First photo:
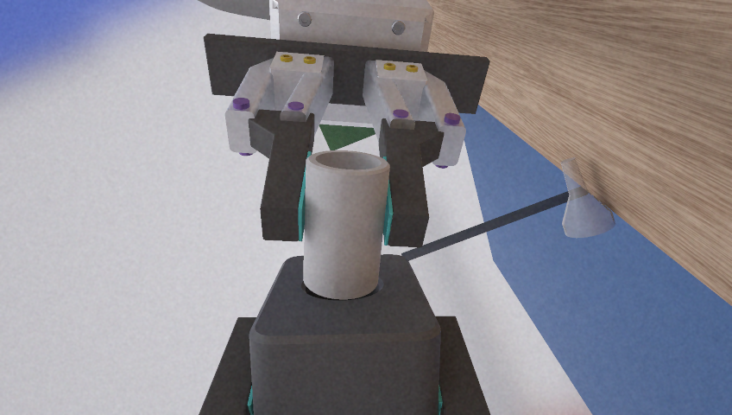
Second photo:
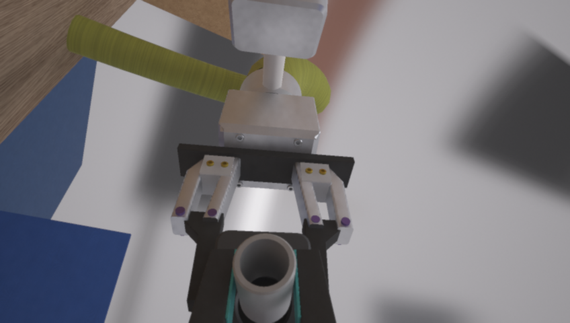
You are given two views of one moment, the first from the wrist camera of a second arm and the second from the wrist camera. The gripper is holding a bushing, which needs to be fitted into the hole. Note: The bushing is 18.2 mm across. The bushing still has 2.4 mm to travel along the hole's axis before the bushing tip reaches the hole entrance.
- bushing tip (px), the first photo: (340, 277)
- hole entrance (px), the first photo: (342, 283)
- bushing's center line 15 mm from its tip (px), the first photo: (344, 221)
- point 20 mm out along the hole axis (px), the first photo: (341, 204)
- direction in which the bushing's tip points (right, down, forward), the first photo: [-0.08, 0.93, 0.37]
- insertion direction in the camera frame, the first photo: [0.00, 0.98, 0.19]
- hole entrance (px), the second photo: (263, 303)
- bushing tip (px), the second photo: (265, 295)
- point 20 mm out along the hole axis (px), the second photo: (267, 296)
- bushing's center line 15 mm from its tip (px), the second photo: (265, 280)
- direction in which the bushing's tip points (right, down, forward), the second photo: [-0.04, 0.66, 0.75]
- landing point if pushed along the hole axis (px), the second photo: (264, 296)
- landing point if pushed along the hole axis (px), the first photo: (341, 287)
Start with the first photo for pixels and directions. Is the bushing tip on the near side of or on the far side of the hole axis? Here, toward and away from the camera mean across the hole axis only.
near side
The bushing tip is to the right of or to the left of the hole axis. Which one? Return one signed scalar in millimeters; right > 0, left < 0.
-0.4
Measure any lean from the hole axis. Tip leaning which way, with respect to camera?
Away from the camera.
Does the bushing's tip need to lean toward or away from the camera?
It needs to lean toward the camera.
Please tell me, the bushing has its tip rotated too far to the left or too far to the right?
Too far to the left.
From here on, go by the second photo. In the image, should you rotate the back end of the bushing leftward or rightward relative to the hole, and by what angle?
Rightward, 4°
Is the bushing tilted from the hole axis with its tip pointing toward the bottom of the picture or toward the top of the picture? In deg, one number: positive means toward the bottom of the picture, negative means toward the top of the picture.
11
